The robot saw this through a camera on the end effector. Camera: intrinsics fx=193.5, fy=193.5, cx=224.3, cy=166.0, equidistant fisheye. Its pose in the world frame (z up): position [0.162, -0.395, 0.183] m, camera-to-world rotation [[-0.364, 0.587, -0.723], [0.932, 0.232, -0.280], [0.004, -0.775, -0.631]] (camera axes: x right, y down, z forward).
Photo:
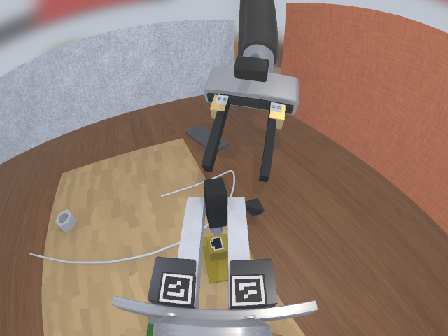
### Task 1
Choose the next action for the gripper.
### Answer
It's lined up and straight, so slide it straight in.
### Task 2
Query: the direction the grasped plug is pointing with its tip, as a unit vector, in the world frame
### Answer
[0.00, 0.00, -1.00]
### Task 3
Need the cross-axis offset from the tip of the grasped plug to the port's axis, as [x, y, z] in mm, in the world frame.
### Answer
[0.0, -0.1, 0.0]
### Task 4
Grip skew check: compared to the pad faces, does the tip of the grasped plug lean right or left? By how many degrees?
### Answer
0.3 degrees left
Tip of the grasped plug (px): (216, 229)
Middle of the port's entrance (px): (217, 243)
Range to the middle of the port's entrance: 18.4 cm
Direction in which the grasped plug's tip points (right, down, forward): [-0.01, 0.78, 0.63]
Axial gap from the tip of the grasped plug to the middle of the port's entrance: 25.4 mm
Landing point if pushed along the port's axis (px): (217, 243)
